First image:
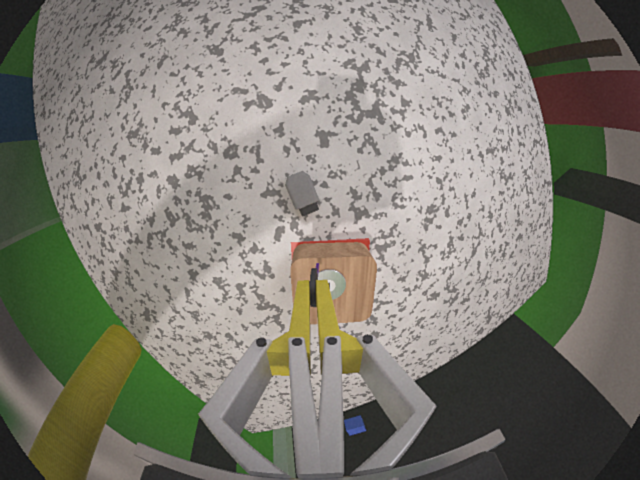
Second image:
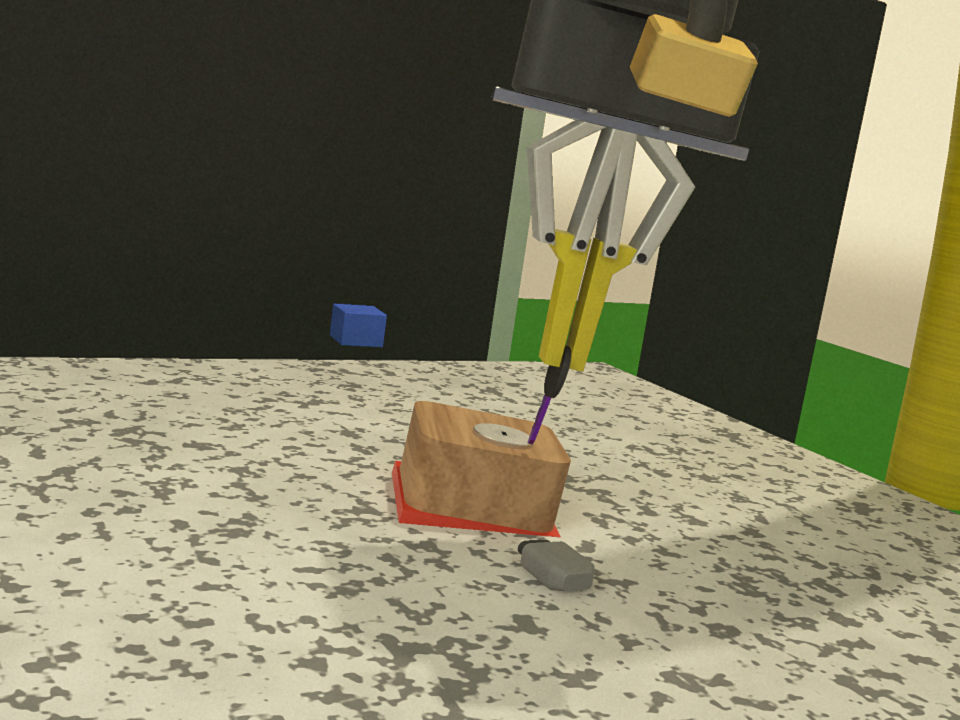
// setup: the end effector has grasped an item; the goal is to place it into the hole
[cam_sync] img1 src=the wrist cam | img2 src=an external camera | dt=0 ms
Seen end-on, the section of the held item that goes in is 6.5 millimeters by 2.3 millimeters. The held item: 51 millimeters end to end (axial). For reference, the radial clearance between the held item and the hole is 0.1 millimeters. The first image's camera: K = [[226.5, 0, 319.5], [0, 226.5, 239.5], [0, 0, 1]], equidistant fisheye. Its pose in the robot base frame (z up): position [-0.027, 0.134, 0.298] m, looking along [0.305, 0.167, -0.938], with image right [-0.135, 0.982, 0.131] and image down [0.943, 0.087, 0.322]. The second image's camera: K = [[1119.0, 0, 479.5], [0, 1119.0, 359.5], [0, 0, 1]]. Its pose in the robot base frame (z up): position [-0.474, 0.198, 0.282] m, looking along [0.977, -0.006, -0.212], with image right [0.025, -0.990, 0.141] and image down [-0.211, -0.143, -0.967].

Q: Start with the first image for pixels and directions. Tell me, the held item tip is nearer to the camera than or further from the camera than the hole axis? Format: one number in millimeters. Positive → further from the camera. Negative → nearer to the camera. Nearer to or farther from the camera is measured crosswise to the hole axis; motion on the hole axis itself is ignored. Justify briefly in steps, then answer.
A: The first image: tip at (318, 265), hole at (328, 285)
The second image: tip at (529, 443), hole at (504, 433)
Let g be the gap along the axis, d the offset away from the first image's camera, and s the offset to the right in the first image
s ≈ -6.5 mm
In the first image it looks -17.9 mm out along the axis: 0.51 g + 0.86 d + 0.03 s = -17.9
In the second image it looks -1.7 mm out along the axis: 0.97 g + 0.24 d - 0.08 s = -1.7
Solving: g = 3.3 mm, d = -22.5 mm
Final answer: -22.5

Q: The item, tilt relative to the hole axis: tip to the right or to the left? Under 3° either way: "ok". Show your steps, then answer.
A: Tip at (318, 265)
50 mm back along its center line: (312, 296)
If it were straight, that would be at (321, 299)
The difference has a component of 8.0 px to the left
At about 1.61 px/mm, that's 8.0 / 1.61 = 5.0 mm
Its rear end leans asin(5.0 / 50) = 6° that way, so its tip points to the right
Final answer: Right

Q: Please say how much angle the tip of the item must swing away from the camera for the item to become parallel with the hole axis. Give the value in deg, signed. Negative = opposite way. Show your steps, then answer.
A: If it were straight, the item would be seen about 26° from end-on
It's seen about 23° from end-on
Its rear end leans 26 - 23 = 3° nearer to the camera, so its tip points further from the camera
Final answer: -3

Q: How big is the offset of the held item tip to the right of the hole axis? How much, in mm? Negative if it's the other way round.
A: -6.5
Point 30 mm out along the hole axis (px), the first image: (331, 305)
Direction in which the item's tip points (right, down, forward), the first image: [0.06, -0.28, 0.96]
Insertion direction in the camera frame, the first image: [-0.04, -0.32, 0.94]
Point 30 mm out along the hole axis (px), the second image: (518, 377)
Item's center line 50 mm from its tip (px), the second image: (565, 349)
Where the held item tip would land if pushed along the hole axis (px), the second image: (528, 450)
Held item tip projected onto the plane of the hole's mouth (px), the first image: (317, 263)
